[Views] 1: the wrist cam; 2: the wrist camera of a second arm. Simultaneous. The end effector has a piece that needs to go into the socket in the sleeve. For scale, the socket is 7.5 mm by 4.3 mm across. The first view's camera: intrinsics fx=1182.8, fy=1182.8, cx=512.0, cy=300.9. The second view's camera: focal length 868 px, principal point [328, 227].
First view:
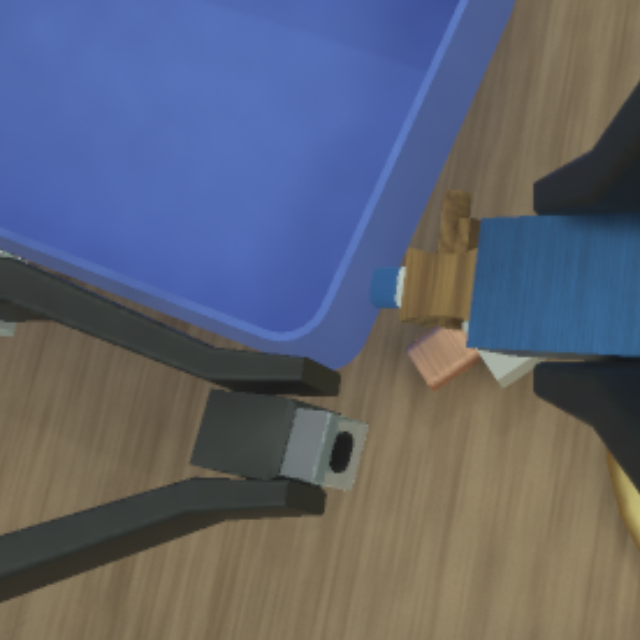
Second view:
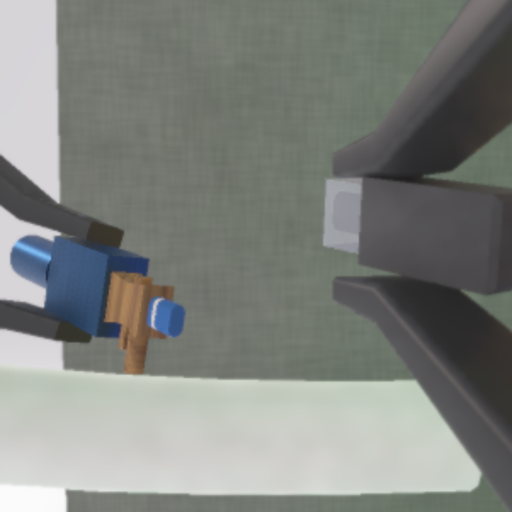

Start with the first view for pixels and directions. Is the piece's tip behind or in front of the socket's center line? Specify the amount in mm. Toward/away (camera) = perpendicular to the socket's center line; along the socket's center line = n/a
in front, 14 mm
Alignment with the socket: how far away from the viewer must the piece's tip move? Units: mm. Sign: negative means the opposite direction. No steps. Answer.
14
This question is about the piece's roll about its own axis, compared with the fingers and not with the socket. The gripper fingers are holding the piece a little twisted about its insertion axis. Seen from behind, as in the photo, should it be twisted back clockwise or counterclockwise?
Counterclockwise
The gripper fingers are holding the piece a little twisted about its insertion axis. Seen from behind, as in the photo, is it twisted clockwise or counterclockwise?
Clockwise
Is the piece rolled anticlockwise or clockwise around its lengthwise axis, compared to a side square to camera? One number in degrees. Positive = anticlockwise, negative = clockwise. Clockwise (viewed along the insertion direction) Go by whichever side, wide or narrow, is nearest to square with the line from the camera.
-9
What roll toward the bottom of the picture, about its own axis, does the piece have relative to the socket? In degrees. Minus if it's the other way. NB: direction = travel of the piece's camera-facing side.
9
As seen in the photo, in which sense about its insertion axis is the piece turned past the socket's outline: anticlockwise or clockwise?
anticlockwise
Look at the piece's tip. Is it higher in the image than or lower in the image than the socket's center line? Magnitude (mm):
higher, 28 mm
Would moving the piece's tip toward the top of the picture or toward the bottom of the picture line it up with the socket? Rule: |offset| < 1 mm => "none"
down
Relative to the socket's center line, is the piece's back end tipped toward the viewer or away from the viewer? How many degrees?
away, 4°
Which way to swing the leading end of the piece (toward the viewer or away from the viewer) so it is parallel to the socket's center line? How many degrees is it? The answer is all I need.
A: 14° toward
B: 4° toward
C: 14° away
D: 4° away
D
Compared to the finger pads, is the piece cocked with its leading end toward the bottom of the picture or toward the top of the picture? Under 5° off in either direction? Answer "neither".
neither
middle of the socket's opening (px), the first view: [341, 452]
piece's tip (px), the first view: [378, 287]
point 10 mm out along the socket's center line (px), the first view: [376, 457]
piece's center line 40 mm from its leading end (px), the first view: [581, 288]
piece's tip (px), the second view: [176, 321]
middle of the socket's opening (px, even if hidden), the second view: [341, 211]
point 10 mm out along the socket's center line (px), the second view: [306, 204]
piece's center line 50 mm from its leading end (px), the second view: [79, 278]
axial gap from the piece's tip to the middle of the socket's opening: 25 mm
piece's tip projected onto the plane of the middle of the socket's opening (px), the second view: [253, 352]
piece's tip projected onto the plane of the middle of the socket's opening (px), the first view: [288, 288]
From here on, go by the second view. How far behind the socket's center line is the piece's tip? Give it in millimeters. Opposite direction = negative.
-11
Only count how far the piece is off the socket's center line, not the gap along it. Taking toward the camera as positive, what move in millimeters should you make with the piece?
-11 mm
